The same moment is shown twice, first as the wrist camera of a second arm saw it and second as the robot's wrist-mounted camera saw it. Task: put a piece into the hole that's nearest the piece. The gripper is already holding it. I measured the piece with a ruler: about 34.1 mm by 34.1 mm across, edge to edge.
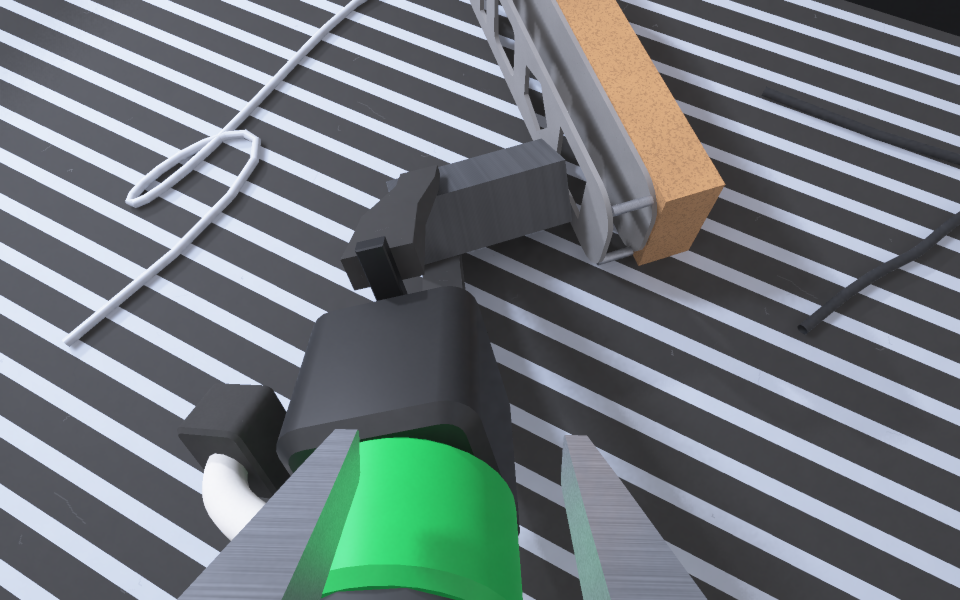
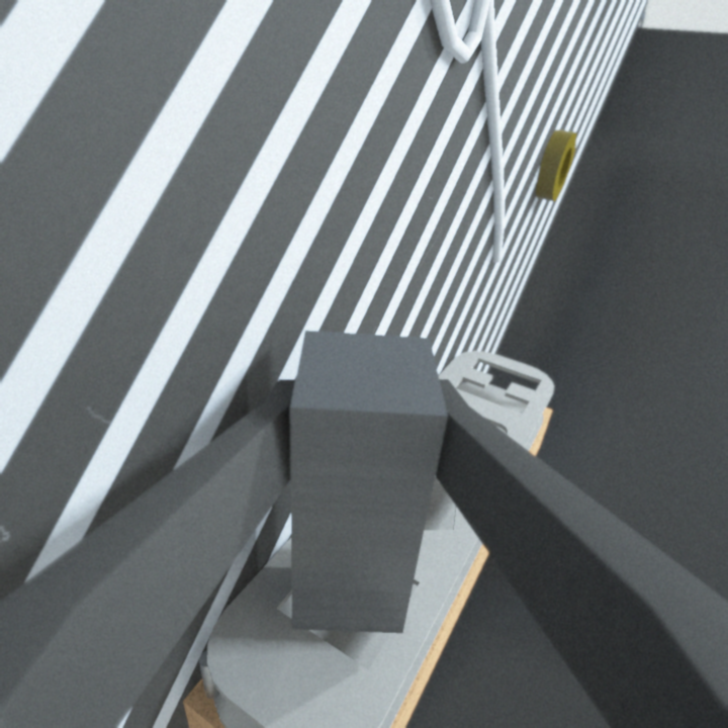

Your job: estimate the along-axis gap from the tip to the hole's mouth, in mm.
7.1
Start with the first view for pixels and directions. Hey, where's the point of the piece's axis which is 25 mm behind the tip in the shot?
x=511, y=192
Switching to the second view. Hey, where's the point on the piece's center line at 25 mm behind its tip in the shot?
x=353, y=531
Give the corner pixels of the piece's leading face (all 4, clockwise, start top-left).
x=302, y=537, x=396, y=541, x=402, y=633, x=291, y=629
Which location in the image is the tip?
x=348, y=581
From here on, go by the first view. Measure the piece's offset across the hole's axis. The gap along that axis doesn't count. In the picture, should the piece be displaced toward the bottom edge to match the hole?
No
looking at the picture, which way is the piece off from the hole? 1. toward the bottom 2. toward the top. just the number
1
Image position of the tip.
x=556, y=179
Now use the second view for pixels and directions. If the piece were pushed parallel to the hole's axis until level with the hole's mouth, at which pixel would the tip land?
x=347, y=594
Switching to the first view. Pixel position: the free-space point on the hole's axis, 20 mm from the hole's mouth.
x=533, y=184
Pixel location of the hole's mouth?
x=569, y=174
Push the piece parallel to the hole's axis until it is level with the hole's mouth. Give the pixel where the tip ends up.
x=569, y=175
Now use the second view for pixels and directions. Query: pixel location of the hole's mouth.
x=350, y=594
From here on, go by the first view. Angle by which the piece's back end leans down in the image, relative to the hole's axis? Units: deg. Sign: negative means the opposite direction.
0
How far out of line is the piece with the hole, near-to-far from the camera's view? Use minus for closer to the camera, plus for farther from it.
+0.7 mm
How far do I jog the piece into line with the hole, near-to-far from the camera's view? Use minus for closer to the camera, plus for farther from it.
-0.7 mm
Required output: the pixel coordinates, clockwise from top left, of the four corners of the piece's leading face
x=541, y=138, x=565, y=159, x=572, y=221, x=549, y=196
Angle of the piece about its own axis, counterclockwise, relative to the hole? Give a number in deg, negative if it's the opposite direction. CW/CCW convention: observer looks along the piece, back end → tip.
31
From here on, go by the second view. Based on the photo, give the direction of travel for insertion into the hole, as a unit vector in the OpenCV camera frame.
[-0.07, 0.84, 0.54]
